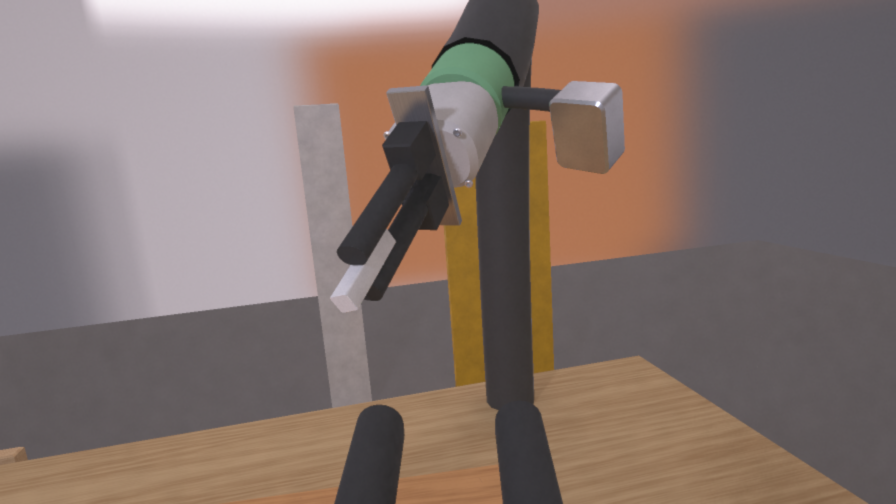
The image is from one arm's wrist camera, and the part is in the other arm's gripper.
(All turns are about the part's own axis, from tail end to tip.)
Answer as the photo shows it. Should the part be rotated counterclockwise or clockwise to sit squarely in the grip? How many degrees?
clockwise, 18 deg

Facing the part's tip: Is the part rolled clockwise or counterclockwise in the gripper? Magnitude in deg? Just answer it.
counterclockwise, 18 deg

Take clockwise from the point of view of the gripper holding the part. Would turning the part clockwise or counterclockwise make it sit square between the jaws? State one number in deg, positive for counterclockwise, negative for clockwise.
18

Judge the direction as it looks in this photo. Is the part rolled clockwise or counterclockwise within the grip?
counterclockwise
